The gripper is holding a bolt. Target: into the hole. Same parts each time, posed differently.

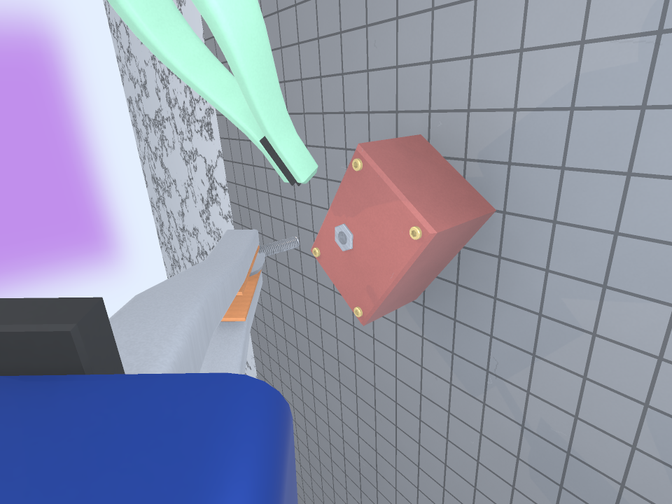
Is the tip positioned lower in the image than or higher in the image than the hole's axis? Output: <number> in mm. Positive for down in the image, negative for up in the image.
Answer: -4

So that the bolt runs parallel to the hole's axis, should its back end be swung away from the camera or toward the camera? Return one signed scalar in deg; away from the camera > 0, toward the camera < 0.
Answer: -2
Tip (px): (296, 241)
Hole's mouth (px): (342, 238)
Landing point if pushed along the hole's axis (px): (334, 230)

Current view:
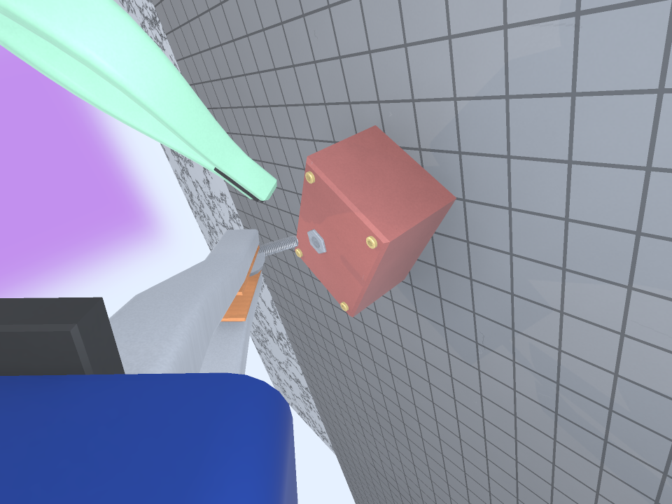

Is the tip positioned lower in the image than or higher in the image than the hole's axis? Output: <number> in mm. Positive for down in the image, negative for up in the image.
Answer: -5

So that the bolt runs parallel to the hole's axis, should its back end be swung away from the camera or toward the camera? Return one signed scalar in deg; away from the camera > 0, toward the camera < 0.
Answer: 8
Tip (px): (295, 241)
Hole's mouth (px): (315, 242)
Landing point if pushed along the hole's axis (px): (317, 228)

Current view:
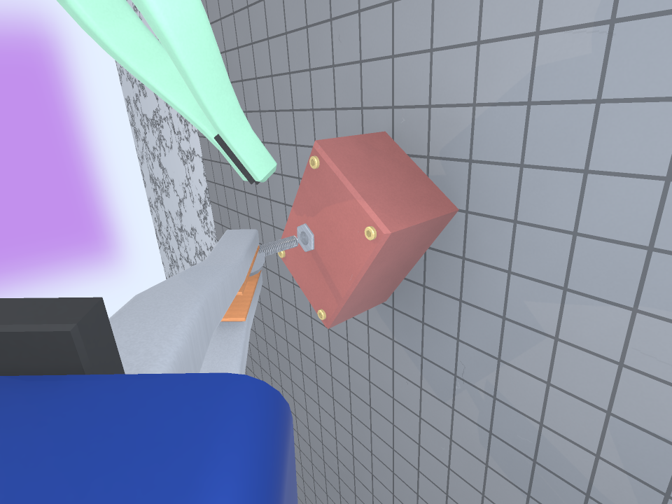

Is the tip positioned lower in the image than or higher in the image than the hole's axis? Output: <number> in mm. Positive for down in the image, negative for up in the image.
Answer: 0

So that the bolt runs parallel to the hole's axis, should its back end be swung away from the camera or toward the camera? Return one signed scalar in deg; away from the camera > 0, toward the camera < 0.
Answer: 0
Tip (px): (295, 241)
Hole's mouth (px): (304, 238)
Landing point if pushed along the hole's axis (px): (304, 238)

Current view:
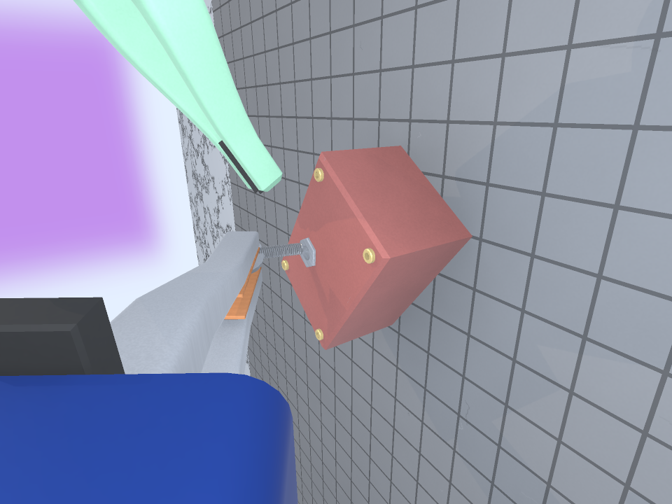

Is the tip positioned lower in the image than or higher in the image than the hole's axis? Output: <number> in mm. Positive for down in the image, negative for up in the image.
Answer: -2

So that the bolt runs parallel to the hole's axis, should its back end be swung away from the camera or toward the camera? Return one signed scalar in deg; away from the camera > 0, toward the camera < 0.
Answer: -6
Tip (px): (301, 248)
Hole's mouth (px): (306, 253)
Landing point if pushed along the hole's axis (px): (302, 248)

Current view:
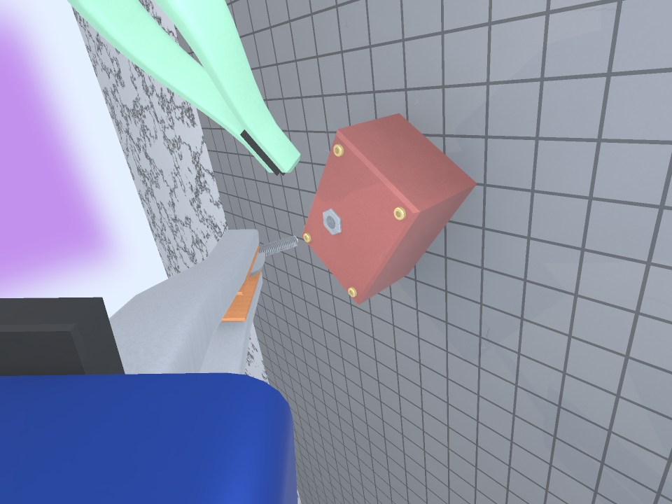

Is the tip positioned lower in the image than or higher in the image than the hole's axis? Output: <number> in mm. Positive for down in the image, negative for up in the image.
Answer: 1
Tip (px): (295, 241)
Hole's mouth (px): (330, 222)
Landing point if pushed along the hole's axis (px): (332, 224)

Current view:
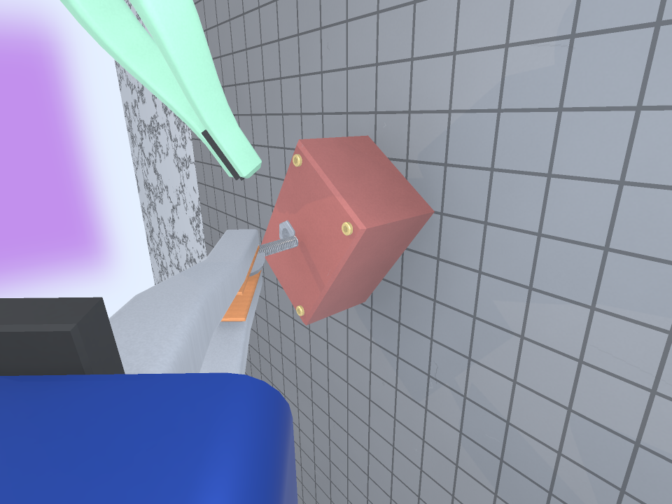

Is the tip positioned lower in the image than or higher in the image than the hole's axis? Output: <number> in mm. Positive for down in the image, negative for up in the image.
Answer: 3

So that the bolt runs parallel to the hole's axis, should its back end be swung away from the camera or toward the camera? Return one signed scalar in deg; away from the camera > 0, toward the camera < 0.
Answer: -1
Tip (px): (295, 241)
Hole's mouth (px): (285, 234)
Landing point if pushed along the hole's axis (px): (297, 240)

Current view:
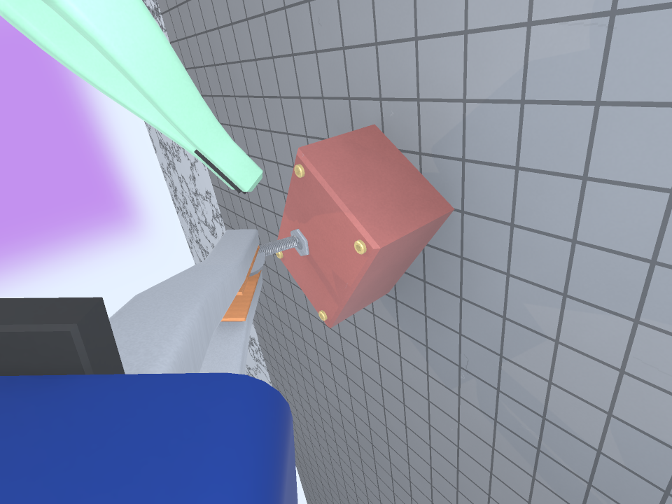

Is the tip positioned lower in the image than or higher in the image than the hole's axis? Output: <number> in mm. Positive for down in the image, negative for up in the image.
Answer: -1

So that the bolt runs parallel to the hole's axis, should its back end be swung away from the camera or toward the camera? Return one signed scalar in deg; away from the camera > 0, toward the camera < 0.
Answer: 5
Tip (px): (295, 241)
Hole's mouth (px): (298, 243)
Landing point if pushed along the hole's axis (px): (296, 240)
